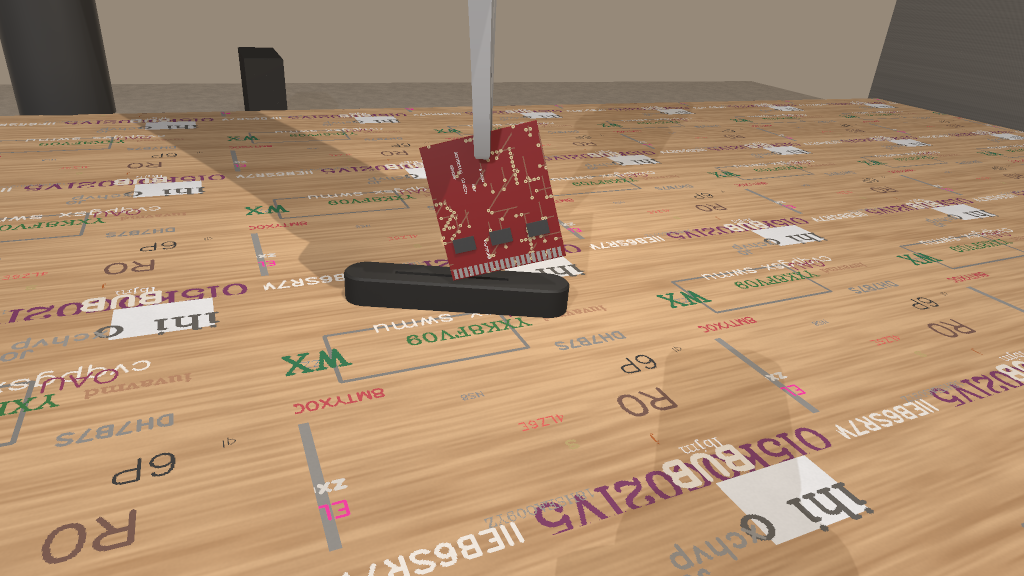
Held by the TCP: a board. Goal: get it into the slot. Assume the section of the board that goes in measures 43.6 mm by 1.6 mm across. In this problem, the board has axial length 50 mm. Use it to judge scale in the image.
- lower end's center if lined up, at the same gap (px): (452, 257)
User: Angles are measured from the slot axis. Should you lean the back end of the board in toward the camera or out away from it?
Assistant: toward
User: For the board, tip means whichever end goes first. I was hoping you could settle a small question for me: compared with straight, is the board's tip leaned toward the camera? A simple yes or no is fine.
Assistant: Yes
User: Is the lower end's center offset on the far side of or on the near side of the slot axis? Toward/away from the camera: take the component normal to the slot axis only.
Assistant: near side
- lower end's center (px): (509, 268)
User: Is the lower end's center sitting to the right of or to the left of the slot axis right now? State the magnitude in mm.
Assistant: right, 22 mm
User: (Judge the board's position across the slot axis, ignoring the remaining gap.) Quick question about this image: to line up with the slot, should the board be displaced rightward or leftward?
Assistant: It should be displaced leftward.
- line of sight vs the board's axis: 79°
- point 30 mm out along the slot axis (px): (453, 202)
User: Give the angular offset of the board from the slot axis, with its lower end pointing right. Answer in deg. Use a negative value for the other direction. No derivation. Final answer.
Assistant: 16
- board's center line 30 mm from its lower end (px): (490, 189)
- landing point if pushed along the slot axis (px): (508, 286)
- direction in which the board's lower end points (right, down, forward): [0.23, 0.95, 0.22]
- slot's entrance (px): (451, 275)
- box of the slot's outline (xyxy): [394, 271, 508, 280]
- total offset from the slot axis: 23 mm
